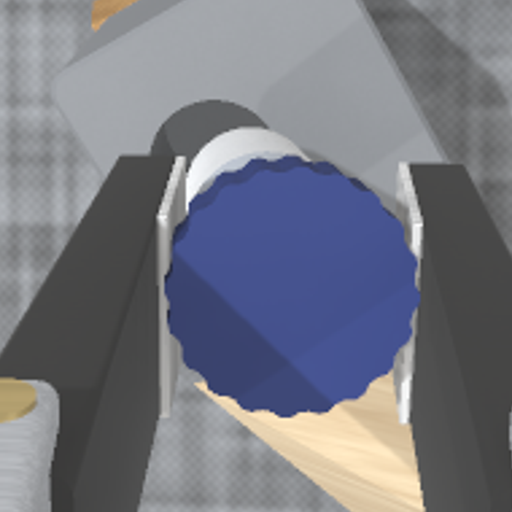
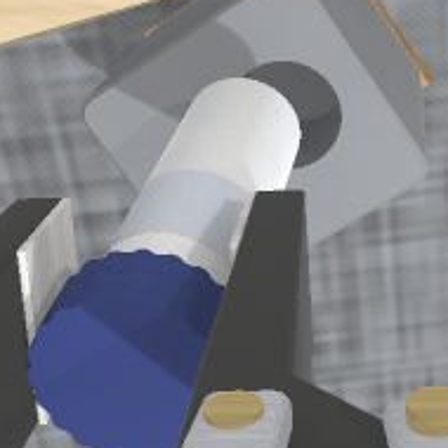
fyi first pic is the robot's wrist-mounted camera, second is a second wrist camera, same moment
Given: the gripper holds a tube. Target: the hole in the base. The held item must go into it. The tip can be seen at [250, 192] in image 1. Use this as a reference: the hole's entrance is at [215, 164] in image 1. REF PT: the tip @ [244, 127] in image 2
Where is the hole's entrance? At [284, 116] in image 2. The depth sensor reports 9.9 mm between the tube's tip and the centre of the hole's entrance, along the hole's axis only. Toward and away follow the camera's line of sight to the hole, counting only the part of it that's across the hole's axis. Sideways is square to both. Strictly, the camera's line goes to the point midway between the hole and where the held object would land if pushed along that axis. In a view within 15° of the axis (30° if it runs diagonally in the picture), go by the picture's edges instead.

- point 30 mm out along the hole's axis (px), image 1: [205, 224]
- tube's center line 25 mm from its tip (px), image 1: [262, 221]
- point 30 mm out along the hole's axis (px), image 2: [263, 178]
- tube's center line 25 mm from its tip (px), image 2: [209, 204]
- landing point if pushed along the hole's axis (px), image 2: [252, 109]
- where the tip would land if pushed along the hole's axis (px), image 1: [251, 173]

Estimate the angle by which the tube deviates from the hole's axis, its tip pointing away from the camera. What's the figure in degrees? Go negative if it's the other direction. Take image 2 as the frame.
-9

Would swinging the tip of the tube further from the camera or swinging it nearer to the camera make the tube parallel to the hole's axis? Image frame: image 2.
further

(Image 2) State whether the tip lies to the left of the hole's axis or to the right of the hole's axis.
left

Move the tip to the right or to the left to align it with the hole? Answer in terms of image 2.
right

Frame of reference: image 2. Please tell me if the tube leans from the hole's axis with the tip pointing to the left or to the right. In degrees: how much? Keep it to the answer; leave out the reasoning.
1° right

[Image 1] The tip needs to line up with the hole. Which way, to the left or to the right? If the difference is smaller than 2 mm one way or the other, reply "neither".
left

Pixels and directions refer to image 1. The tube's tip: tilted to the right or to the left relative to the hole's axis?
left
